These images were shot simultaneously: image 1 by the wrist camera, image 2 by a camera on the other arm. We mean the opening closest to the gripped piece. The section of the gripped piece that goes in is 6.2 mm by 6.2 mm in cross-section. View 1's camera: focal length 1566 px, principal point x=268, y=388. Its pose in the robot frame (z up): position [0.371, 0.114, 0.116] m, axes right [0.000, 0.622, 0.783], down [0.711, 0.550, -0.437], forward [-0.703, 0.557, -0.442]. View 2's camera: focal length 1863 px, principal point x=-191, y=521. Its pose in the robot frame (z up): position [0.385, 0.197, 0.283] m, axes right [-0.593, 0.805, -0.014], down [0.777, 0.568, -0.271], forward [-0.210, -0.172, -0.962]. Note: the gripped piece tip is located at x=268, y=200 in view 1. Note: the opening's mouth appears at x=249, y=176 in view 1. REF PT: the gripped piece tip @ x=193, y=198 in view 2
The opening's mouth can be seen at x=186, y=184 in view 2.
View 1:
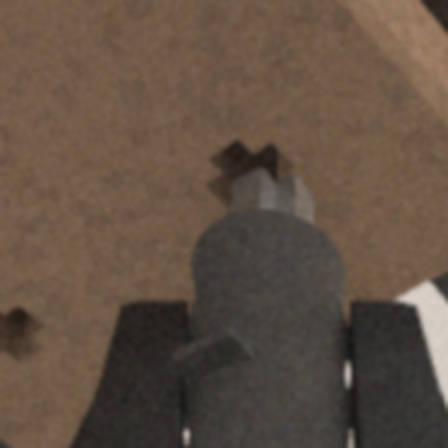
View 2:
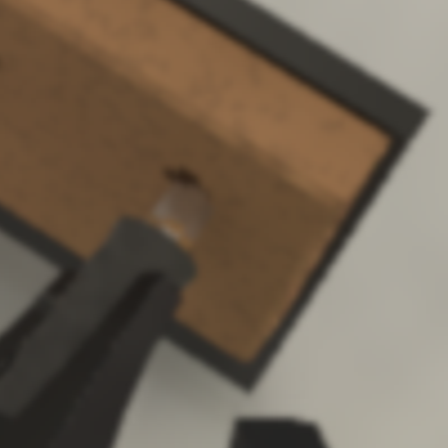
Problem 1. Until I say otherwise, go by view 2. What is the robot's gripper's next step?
Twist the gripped piece 7° anticlockwise, as seen from its tail end. Shift the gripped piece 2 mm to the left and 1 mm away from the viewer. Then push it straight in.
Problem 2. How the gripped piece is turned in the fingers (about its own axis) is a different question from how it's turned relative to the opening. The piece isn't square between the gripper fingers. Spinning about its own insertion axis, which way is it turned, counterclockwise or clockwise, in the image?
counterclockwise
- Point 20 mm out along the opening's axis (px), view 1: x=247, y=361
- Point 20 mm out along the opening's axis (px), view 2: x=96, y=304
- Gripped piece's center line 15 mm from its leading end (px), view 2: x=126, y=289
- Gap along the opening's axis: 1 mm
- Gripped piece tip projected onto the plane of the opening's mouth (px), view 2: x=199, y=190
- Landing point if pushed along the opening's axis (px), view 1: x=268, y=189
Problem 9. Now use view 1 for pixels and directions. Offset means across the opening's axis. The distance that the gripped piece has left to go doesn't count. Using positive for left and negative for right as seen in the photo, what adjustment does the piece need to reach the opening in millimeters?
+1 mm
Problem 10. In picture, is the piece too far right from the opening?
Yes
